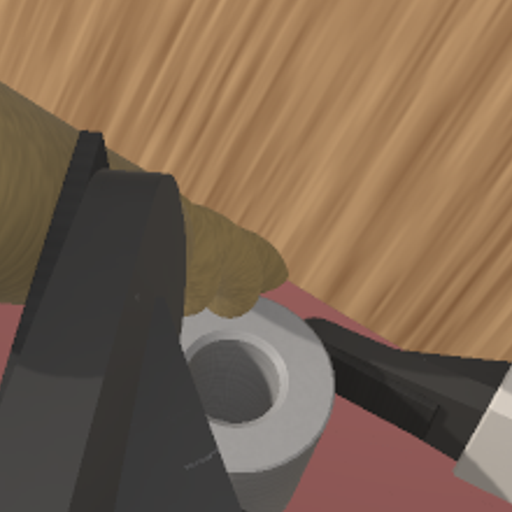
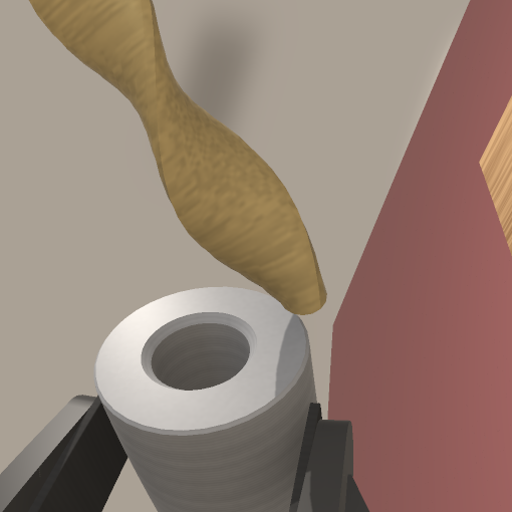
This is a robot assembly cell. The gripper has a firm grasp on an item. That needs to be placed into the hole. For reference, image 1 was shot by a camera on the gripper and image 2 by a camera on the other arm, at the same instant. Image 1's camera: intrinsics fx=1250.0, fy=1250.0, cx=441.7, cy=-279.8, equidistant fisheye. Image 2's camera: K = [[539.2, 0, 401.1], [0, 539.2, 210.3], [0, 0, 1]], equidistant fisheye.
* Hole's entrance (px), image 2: (198, 348)
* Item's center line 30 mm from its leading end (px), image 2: (154, 92)
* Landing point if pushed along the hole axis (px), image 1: (241, 288)
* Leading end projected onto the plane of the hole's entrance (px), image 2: (304, 320)
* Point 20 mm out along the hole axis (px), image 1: (250, 316)
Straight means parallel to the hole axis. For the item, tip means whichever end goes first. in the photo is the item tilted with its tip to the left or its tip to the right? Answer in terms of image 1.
right
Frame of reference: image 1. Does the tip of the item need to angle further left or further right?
Further left
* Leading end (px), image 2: (301, 294)
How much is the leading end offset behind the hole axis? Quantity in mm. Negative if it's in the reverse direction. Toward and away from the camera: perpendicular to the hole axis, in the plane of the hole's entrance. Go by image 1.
14.0
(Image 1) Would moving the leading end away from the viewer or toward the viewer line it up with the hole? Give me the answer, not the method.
Toward
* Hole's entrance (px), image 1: (233, 377)
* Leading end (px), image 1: (245, 276)
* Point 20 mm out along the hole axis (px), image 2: (164, 200)
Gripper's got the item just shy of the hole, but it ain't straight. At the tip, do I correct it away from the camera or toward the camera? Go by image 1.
Toward
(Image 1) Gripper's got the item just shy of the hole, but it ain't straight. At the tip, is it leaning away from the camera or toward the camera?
Away
